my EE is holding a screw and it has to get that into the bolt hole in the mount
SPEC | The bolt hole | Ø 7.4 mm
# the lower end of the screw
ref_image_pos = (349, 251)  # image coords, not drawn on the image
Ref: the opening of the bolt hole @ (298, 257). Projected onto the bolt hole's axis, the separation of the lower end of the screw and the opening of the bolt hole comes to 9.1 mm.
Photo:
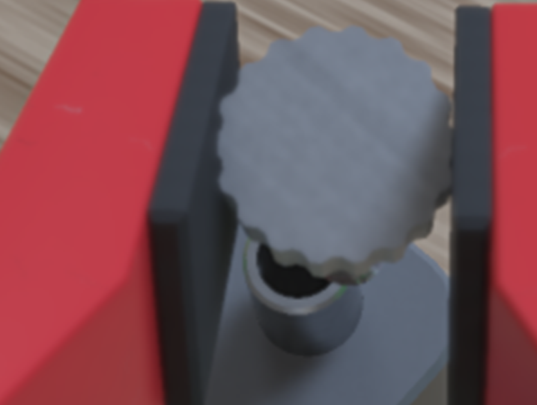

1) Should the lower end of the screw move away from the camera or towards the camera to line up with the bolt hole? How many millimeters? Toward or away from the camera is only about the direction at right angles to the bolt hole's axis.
4 mm away
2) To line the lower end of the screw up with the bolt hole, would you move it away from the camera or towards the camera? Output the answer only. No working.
Away
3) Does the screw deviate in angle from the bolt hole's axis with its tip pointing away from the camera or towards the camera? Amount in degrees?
10.2° away
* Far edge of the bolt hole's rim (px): (291, 218)
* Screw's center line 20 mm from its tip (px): (343, 204)
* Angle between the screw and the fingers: 46.3°
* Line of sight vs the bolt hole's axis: 19.6°
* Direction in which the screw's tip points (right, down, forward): [-0.03, 0.24, 0.97]
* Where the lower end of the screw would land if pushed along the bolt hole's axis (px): (354, 286)
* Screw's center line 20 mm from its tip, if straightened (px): (335, 156)
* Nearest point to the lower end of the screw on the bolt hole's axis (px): (290, 220)
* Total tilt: 10.2°
